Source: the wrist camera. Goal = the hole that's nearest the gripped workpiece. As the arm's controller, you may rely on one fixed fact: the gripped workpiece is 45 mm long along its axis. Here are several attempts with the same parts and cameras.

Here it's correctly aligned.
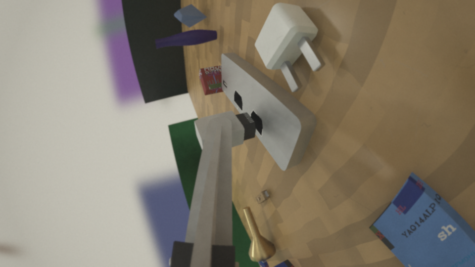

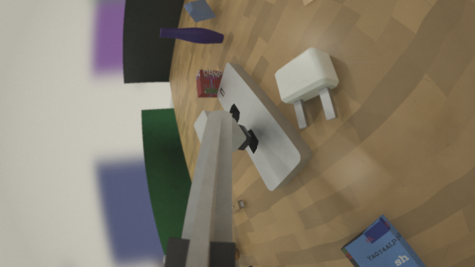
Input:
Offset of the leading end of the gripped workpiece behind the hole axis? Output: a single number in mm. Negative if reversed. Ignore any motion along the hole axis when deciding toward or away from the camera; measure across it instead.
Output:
3
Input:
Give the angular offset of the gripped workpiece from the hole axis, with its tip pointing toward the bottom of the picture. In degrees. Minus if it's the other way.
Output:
13
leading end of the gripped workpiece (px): [243, 137]
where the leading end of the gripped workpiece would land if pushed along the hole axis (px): [249, 136]
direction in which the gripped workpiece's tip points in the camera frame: [0.70, 0.17, 0.69]
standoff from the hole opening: 6 mm

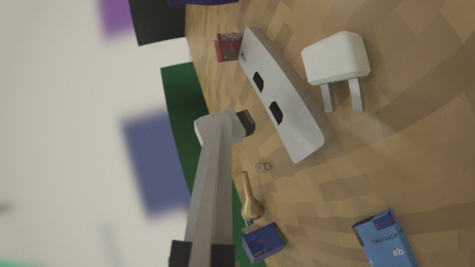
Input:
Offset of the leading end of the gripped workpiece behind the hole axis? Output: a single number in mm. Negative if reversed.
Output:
2
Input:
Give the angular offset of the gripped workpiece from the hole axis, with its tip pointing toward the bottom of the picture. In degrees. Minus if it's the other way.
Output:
-4
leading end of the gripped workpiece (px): [249, 120]
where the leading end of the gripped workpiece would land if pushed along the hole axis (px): [275, 113]
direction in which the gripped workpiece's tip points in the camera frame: [0.88, -0.33, 0.35]
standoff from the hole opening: 27 mm

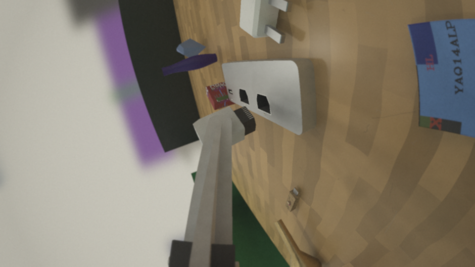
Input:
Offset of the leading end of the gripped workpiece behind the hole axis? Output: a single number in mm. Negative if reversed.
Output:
3
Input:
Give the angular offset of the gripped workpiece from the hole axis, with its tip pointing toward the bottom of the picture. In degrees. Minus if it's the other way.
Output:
-5
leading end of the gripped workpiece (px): [249, 117]
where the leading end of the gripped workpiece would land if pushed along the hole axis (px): [264, 112]
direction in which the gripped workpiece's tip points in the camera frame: [0.88, -0.42, 0.24]
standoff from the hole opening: 14 mm

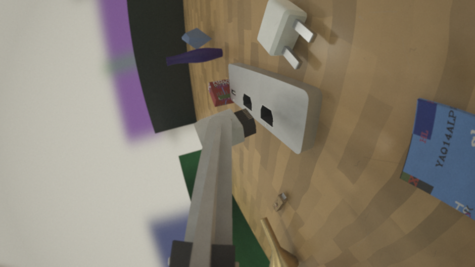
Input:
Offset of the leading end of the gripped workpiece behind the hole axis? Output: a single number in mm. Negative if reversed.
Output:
-4
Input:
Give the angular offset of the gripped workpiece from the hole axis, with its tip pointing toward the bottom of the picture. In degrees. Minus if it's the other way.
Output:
-7
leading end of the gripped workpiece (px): [250, 119]
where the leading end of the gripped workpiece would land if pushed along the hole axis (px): [268, 114]
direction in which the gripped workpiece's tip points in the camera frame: [0.91, -0.37, 0.20]
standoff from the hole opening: 18 mm

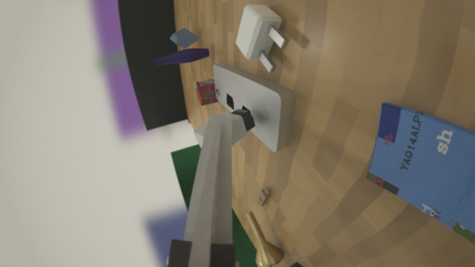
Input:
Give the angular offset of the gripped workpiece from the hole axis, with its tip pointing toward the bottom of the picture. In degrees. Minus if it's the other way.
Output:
-14
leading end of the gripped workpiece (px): [245, 116]
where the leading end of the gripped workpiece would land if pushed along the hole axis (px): [251, 115]
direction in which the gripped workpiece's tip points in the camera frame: [0.75, -0.49, 0.45]
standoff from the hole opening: 6 mm
